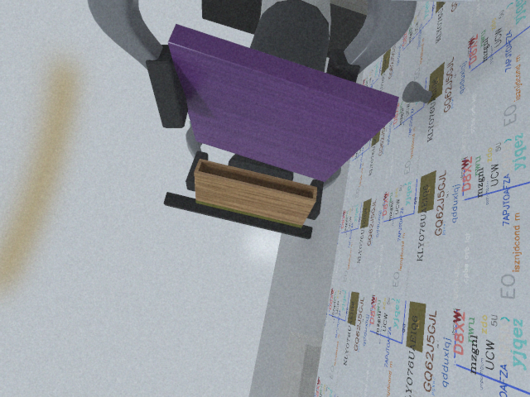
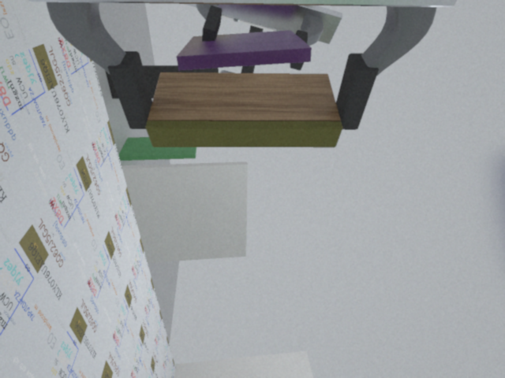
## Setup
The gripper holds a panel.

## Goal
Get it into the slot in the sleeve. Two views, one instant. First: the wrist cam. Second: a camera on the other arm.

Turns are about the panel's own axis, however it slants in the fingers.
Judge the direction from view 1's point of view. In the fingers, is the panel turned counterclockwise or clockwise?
Clockwise

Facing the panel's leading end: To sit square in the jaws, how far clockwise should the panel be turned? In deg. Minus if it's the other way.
+16.6

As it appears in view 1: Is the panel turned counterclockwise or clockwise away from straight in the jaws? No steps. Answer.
Clockwise

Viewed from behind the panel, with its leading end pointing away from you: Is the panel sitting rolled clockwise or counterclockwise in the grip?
Clockwise
